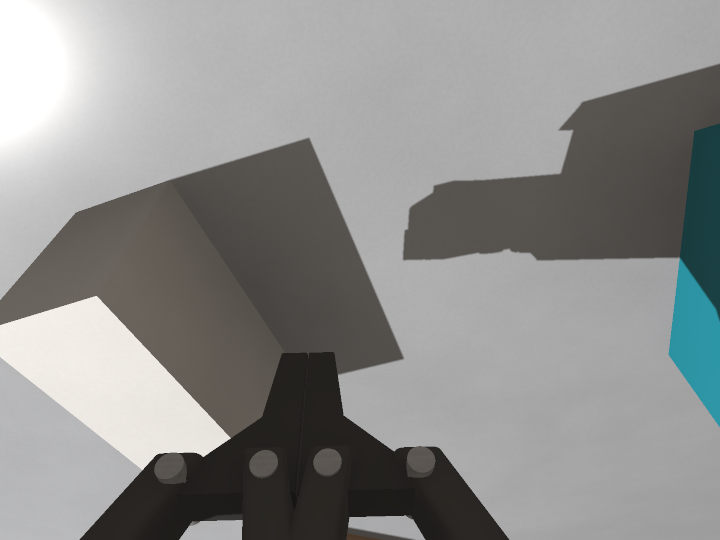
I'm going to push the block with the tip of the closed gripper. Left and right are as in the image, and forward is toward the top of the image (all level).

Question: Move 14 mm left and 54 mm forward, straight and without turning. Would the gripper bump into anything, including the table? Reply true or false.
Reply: false

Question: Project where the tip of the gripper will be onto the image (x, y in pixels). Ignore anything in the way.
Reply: (183, 121)

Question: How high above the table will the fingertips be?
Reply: 34 mm
